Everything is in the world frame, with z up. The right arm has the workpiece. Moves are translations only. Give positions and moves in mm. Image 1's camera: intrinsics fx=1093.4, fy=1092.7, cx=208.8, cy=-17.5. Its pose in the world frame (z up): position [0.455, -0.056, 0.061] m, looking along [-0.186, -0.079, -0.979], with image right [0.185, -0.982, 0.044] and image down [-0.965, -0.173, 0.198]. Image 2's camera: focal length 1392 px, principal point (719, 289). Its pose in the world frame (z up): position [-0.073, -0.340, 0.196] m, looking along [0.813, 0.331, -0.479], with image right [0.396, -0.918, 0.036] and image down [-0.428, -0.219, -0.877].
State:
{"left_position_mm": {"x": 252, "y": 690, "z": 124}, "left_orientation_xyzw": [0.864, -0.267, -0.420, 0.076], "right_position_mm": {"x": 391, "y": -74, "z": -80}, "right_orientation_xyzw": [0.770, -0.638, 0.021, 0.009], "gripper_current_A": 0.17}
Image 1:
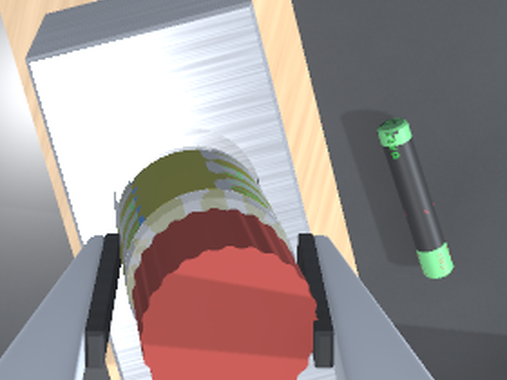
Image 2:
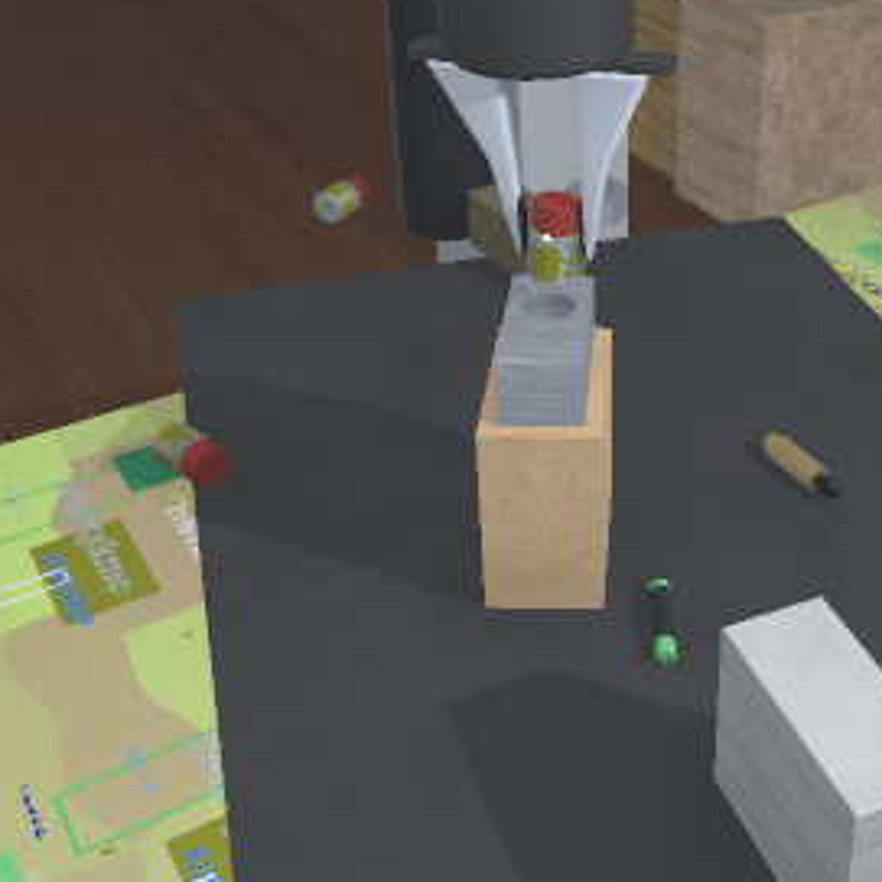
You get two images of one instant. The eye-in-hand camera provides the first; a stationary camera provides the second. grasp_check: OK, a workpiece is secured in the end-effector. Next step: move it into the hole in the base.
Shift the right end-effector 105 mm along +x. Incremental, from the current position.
{"x": 105, "y": 0, "z": 0}
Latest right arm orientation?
[0.770, -0.638, 0.021, 0.009]
